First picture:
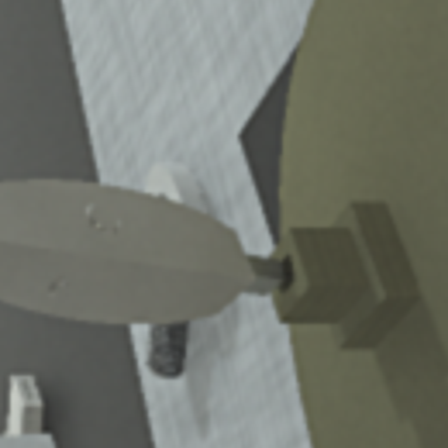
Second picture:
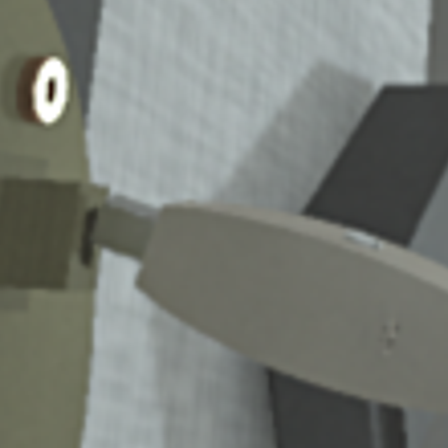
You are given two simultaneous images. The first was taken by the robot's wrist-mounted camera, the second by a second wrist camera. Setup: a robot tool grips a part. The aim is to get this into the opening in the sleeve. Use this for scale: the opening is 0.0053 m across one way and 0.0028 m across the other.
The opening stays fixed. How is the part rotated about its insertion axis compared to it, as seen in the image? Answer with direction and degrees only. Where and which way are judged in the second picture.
counterclockwise 6.7 degrees

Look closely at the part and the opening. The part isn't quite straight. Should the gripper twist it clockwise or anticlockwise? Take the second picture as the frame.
clockwise

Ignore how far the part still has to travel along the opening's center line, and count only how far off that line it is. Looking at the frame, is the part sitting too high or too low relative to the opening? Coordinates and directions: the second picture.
Too high

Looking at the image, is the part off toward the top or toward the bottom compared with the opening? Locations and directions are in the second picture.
It's off toward the top of the image.

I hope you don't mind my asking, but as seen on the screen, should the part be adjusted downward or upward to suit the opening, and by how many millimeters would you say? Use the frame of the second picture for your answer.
Downward, 1.4 mm

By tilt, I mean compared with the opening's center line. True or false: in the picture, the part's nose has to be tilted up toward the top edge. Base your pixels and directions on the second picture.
False
